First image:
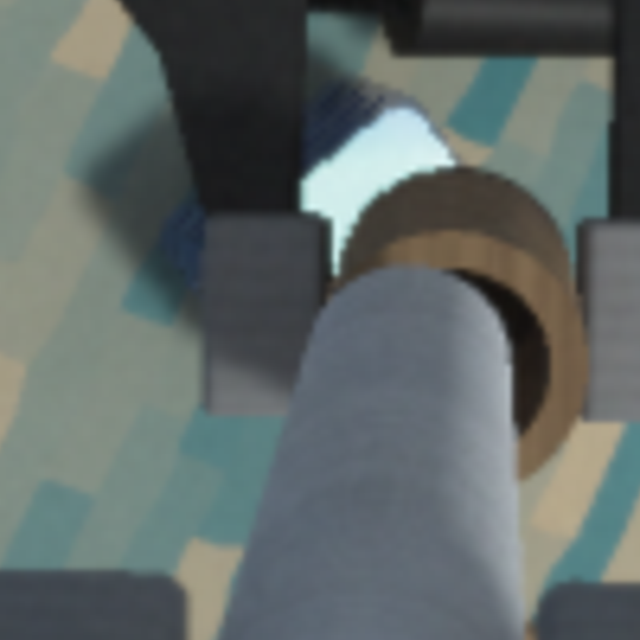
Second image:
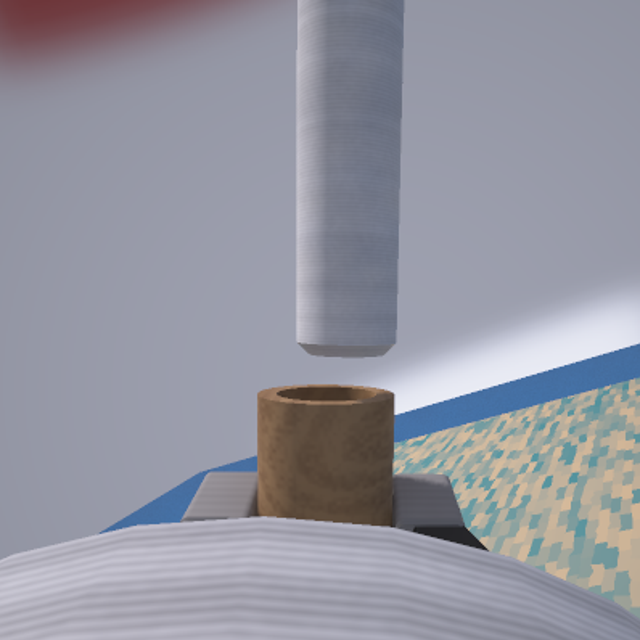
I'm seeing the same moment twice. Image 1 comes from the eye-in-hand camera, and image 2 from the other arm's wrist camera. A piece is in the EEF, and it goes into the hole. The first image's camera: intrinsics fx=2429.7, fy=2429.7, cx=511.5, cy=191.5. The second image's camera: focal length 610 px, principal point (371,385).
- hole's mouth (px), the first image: (450,367)
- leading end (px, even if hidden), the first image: (409,359)
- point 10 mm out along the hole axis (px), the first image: (448,403)
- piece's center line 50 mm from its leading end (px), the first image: (378,610)
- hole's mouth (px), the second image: (326,393)
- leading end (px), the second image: (346,354)
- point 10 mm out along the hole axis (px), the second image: (327,321)
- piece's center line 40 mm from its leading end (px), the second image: (350,40)
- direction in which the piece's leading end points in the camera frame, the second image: [-0.02, 0.99, 0.13]
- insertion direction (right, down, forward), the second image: [-0.02, 0.99, 0.13]
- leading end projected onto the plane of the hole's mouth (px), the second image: (346,395)
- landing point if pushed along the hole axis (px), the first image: (411,339)
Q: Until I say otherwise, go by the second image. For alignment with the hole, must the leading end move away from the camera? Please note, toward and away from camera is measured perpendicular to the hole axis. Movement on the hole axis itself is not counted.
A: yes
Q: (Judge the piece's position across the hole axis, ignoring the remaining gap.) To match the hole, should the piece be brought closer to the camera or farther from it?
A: Farther
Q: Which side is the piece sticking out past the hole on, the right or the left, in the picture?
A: right
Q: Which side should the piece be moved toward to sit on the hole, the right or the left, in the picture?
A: left
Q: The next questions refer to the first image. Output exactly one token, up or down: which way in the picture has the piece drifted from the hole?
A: up
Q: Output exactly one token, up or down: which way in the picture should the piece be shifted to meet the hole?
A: down
